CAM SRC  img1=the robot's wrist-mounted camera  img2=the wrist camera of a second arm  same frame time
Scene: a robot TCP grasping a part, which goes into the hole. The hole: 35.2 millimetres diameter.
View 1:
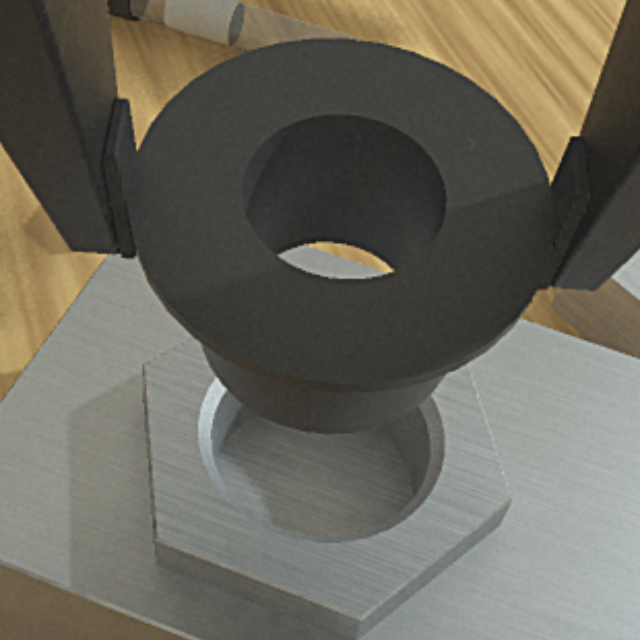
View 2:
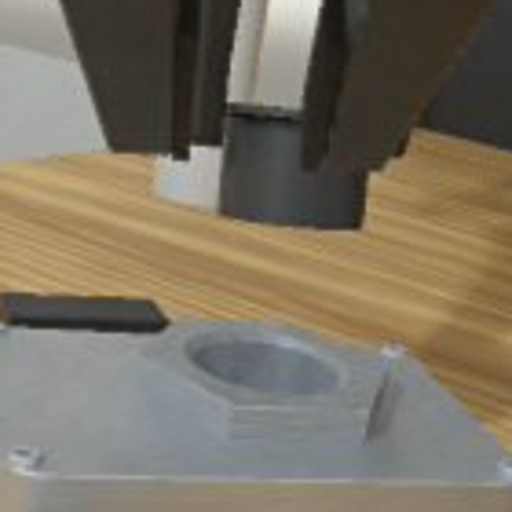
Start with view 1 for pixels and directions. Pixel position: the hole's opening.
x=323, y=429

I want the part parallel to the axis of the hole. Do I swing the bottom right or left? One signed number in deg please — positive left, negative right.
1

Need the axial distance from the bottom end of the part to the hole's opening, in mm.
33 mm

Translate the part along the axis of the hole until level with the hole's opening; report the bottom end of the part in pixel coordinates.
x=306, y=449

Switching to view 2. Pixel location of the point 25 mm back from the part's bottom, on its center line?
x=300, y=112

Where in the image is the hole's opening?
x=267, y=360

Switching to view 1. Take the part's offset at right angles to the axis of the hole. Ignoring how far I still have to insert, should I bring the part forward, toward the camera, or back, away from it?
I should bring it back.

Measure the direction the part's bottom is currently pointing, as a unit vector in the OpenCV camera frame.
[-0.08, 0.51, 0.86]

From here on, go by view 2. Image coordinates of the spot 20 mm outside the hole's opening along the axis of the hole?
x=281, y=279

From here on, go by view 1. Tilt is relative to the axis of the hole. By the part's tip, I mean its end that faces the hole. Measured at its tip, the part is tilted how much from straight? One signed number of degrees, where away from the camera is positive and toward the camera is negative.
+10°

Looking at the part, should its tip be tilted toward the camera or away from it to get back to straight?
toward

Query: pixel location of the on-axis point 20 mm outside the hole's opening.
x=337, y=352

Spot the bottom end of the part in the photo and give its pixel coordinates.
x=329, y=313

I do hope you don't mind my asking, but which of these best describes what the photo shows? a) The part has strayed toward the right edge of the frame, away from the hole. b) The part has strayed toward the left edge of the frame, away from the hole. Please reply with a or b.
b

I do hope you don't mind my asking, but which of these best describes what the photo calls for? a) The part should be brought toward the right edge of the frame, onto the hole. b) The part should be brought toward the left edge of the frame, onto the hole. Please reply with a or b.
a

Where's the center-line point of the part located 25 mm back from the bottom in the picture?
x=344, y=197

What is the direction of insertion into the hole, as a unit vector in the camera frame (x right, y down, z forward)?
[-0.12, 0.64, 0.76]

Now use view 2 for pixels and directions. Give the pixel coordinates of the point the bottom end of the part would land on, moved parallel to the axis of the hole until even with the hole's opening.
x=266, y=353

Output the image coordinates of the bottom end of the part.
x=289, y=220
